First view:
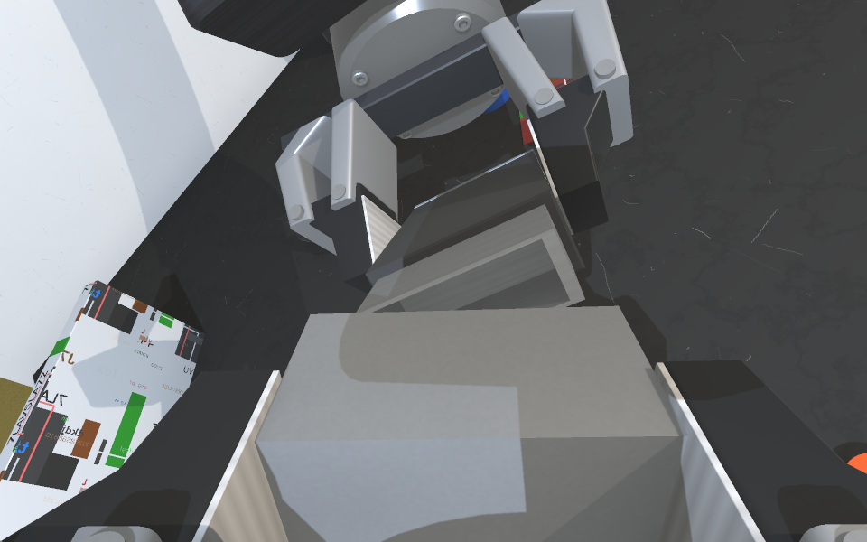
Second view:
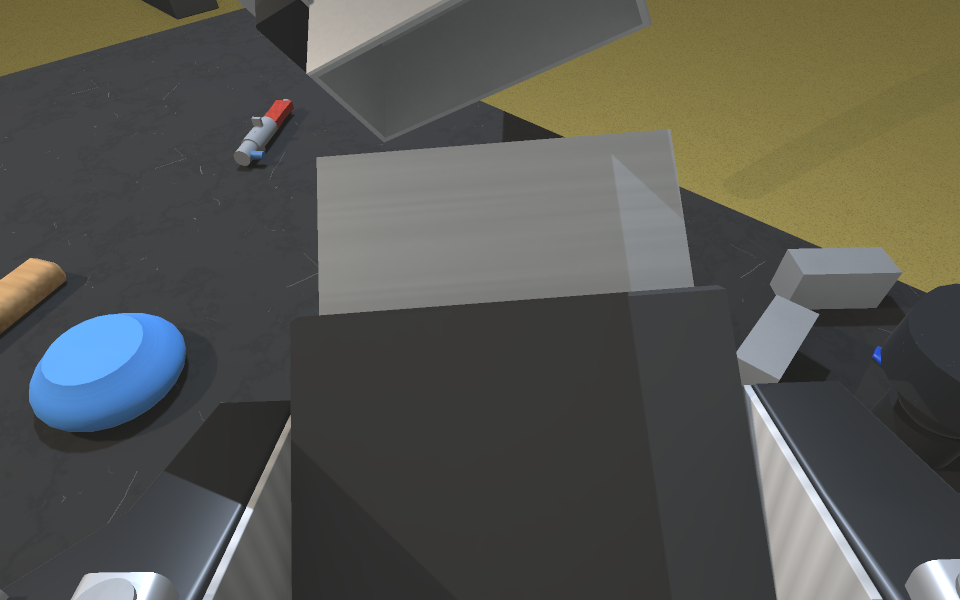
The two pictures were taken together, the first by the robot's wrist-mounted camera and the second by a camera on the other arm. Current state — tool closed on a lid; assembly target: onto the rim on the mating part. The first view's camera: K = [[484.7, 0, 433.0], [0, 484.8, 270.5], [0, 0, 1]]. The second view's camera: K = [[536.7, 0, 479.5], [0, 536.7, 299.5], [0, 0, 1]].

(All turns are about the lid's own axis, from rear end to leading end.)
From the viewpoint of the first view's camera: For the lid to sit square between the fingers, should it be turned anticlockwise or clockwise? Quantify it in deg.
0.0°
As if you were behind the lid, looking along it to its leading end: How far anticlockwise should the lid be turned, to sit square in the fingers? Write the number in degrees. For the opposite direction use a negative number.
0.0
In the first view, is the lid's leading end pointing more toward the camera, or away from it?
away
